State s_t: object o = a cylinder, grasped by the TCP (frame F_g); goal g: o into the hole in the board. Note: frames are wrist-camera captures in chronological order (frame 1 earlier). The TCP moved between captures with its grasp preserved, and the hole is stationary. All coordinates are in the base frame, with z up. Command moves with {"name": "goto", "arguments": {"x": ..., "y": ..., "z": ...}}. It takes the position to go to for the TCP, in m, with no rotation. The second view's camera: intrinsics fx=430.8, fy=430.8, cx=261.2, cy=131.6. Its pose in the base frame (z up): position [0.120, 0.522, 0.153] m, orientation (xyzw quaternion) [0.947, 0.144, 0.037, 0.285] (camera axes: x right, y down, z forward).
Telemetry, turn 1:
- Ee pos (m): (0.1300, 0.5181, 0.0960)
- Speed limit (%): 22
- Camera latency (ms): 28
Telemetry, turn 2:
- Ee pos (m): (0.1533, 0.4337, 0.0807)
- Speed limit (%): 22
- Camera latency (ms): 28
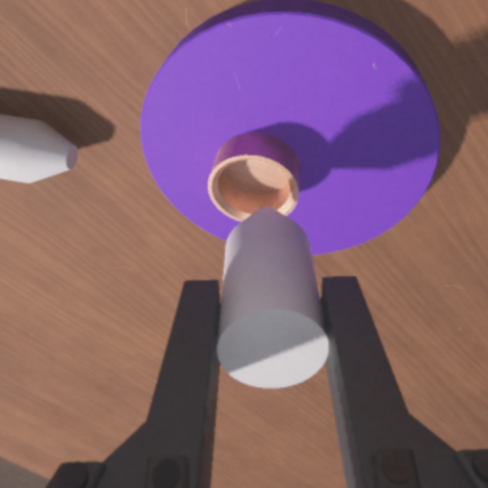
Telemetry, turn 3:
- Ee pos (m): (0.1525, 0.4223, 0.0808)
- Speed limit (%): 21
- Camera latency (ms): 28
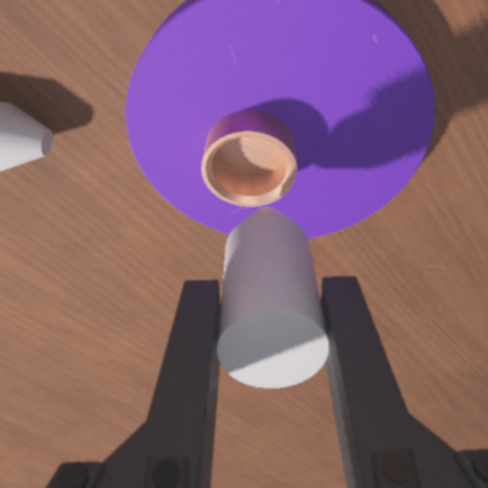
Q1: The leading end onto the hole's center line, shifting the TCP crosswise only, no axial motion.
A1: {"name": "goto", "arguments": {"x": 0.1425, "y": 0.4331, "z": 0.0808}}
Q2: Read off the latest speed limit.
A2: 21%
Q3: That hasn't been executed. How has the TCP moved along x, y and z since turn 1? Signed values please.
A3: (0.0225, -0.0958, -0.0152)
